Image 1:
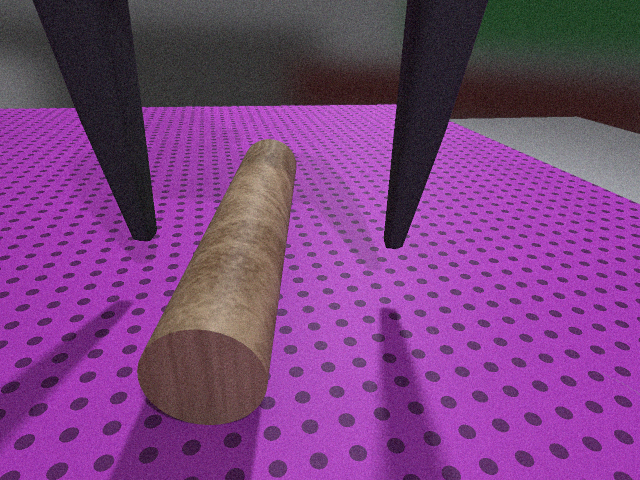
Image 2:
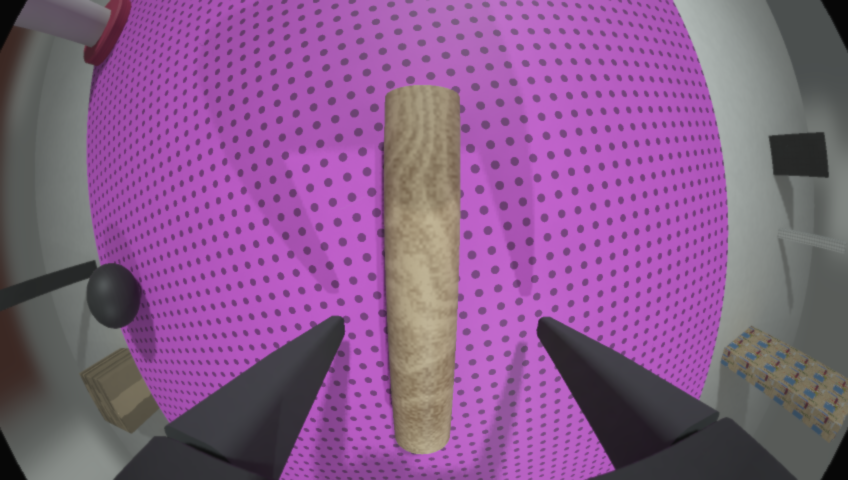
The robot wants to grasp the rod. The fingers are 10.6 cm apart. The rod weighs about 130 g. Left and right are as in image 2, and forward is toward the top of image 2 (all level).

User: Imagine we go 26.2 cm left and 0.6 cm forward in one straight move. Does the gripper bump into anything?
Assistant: Yes
